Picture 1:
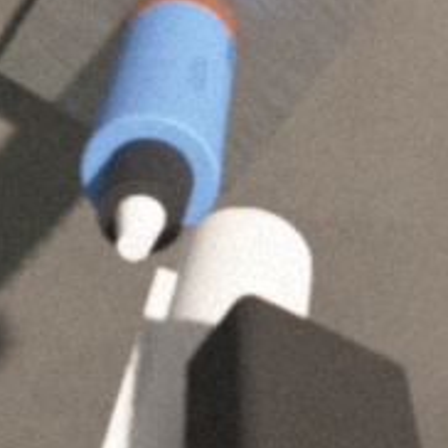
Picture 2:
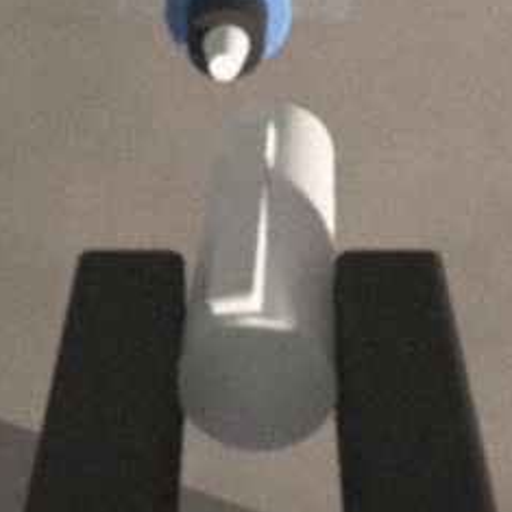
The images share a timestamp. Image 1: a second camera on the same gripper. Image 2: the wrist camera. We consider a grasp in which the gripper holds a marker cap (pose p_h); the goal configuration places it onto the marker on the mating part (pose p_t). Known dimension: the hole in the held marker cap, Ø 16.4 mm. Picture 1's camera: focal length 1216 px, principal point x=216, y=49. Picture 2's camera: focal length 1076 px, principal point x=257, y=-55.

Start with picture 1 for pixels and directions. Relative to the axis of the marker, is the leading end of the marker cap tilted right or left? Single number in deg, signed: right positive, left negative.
4

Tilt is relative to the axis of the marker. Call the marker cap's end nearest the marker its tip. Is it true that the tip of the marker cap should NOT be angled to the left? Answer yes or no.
no

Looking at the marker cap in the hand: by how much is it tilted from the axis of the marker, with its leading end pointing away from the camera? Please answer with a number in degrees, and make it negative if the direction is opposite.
-2

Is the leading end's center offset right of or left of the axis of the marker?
Right

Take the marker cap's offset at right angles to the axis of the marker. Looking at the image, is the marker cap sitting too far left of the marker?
No
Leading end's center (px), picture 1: x=245, y=263
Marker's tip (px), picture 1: x=133, y=246
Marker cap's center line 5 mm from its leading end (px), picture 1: x=241, y=284
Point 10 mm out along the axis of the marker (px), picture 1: x=124, y=286
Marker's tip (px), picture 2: x=224, y=67
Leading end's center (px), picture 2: x=274, y=152
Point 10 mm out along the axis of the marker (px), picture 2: x=222, y=98
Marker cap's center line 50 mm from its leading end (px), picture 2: x=257, y=360
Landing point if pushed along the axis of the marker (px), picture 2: x=273, y=144
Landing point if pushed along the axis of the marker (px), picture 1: x=245, y=253

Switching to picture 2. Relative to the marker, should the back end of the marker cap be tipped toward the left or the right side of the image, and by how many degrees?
Toward the right side, 3 degrees

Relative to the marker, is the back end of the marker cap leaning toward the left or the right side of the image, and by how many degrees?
Toward the left side, 3 degrees

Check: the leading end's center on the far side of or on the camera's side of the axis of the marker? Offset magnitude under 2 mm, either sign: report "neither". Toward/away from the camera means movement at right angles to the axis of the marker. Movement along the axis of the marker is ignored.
Far side

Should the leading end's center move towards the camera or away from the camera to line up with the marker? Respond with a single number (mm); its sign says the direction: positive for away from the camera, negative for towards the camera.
-14.4
